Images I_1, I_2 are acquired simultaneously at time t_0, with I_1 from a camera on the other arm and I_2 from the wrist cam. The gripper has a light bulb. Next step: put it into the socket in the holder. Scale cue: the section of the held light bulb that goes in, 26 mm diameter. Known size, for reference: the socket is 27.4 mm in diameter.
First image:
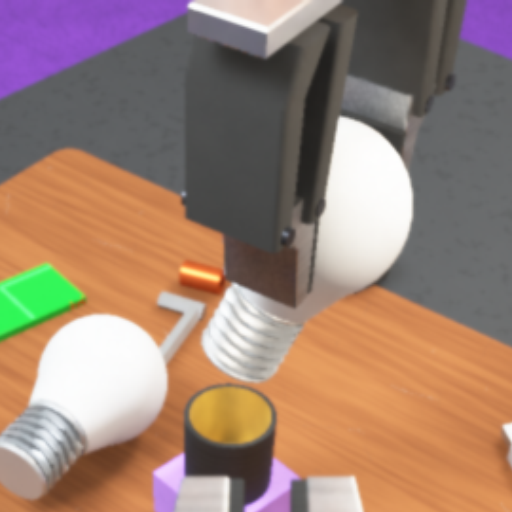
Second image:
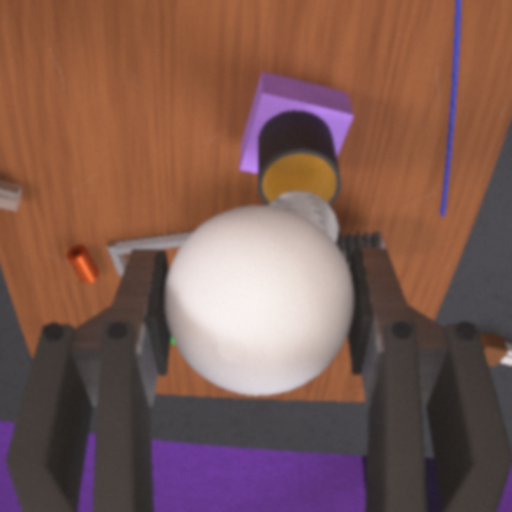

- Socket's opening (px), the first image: (230, 414)
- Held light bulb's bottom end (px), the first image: (237, 356)
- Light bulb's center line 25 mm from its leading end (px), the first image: (273, 294)
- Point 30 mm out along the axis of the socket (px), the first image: (233, 343)
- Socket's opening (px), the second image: (299, 184)
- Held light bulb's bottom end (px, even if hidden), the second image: (301, 225)
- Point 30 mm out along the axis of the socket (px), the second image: (304, 237)
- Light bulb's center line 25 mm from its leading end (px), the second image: (285, 253)
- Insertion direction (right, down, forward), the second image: [0.01, -0.73, 0.68]
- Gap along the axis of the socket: 25 mm
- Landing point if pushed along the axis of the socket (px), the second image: (297, 182)
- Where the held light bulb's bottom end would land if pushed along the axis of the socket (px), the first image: (234, 414)
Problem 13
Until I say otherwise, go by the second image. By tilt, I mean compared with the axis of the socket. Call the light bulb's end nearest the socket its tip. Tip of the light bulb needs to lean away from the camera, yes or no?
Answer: No
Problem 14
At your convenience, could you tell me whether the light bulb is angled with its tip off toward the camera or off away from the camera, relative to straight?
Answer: Away
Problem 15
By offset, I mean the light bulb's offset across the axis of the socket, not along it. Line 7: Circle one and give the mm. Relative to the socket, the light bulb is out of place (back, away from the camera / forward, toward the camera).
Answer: Forward, toward the camera, 1 mm
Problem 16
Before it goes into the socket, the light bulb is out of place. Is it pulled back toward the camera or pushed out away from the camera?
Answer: Pulled back
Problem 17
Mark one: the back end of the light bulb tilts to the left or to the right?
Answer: left
